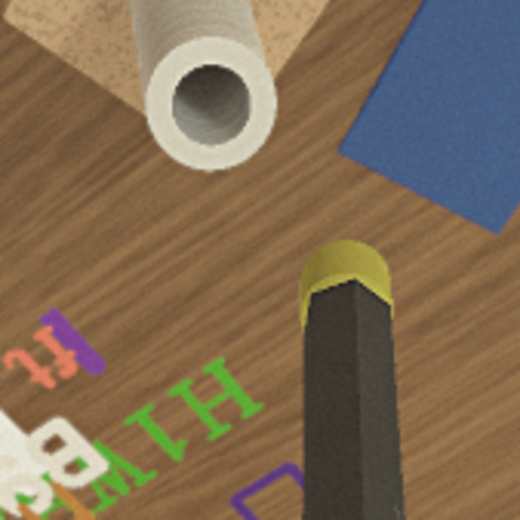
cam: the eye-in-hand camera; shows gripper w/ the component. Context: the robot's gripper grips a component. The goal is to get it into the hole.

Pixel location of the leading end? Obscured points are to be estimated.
(345, 277)

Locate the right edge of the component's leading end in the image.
(380, 269)

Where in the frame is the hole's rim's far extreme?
(222, 143)

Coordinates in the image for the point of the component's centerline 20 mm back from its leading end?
(348, 373)

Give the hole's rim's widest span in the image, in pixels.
81

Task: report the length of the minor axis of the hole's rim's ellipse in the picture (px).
79

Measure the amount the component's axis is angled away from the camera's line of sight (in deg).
30.4

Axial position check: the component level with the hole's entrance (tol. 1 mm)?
No

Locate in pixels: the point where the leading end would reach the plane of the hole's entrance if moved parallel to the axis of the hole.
(293, 113)

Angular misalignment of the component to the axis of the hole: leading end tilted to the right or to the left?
Right

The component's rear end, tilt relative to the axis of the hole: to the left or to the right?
Left

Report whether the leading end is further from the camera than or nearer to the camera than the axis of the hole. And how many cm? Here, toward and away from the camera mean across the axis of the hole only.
0.5 cm further

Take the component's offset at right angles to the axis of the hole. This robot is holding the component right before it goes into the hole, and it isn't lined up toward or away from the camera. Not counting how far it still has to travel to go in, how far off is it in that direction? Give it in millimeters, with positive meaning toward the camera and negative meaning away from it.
-5 mm

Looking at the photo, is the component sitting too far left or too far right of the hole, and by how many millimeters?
Too far right, 11 mm

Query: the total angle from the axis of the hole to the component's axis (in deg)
8.7
